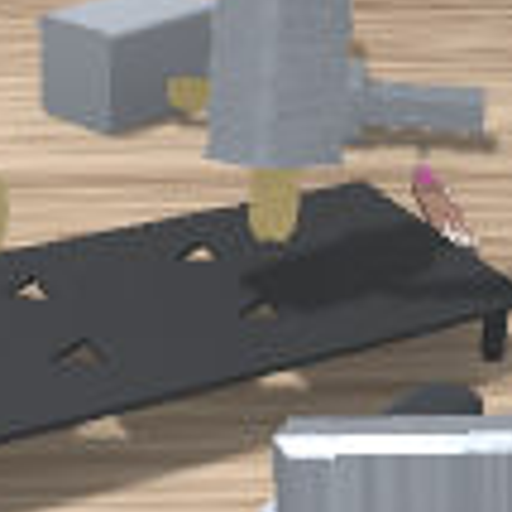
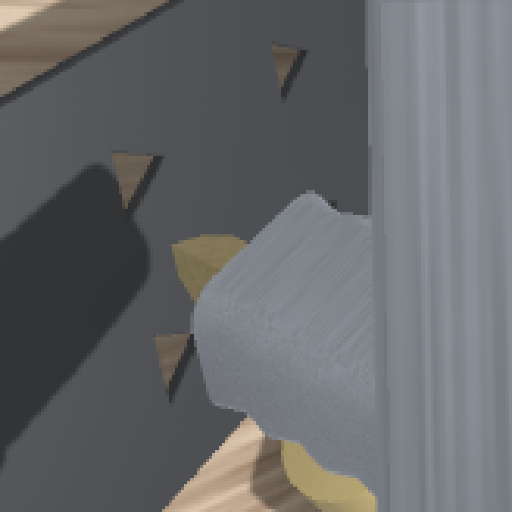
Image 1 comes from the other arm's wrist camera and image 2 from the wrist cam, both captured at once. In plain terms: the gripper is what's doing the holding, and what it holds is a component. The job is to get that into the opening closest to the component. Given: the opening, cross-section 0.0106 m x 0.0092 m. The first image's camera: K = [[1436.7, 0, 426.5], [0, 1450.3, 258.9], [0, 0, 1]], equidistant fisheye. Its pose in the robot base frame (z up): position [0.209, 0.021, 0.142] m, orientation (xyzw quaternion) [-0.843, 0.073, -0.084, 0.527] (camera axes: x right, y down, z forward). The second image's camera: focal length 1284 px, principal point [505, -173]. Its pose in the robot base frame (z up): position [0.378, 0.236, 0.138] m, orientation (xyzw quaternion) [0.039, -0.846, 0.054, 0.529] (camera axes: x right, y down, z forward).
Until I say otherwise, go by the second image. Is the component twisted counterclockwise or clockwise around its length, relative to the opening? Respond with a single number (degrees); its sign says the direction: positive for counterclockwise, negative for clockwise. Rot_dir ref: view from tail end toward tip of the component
11.6

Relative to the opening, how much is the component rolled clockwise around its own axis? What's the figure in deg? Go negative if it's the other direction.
-11.6

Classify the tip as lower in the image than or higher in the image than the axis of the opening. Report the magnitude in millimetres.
9 mm lower

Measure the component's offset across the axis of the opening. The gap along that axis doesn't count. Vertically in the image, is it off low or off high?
Low

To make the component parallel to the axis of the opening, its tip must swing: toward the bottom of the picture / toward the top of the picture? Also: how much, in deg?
15.6 deg down

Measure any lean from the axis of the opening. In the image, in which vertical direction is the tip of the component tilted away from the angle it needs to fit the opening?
Up
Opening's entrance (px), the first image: [263, 308]
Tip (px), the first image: [269, 238]
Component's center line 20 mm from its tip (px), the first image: [275, 133]
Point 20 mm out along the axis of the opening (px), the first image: [265, 210]
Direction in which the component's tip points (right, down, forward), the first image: [-0.07, 0.98, 0.17]
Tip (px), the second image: [183, 252]
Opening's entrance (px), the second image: [136, 177]
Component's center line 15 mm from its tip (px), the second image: [268, 297]
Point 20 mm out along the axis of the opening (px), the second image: [255, 188]
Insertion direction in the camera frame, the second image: [-0.90, 0.05, 0.43]
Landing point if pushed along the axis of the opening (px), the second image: [122, 245]
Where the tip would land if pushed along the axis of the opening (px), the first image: [268, 287]

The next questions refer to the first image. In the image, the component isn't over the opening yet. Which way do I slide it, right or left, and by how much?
Left, 1 mm
